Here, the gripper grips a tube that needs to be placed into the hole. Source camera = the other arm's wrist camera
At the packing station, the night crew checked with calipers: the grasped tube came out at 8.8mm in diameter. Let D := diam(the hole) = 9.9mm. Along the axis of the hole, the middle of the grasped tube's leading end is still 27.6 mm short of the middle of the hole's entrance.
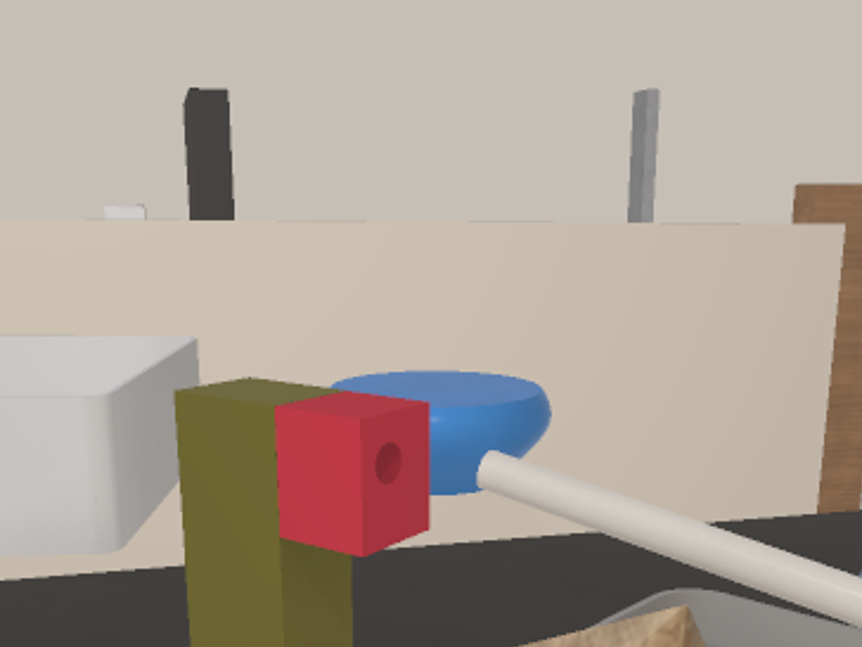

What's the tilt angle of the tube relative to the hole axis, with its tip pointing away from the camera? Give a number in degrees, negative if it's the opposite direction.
-8
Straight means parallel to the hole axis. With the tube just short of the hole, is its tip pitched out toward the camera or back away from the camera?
Out toward the camera
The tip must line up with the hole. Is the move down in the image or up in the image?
Down
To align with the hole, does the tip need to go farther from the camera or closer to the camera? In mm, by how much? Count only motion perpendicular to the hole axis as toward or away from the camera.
1.3 mm farther
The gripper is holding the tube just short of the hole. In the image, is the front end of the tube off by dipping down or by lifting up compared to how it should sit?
up
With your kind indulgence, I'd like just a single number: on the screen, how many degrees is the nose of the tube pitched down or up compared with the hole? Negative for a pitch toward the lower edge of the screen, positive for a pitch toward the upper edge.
+9°
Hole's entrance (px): [388, 463]
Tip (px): [486, 469]
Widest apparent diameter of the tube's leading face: 40 px
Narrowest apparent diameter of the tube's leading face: 16 px
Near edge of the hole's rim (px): [375, 461]
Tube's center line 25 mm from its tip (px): [590, 506]
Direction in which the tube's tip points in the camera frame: [-0.86, -0.32, 0.39]
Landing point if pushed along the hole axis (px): [387, 452]
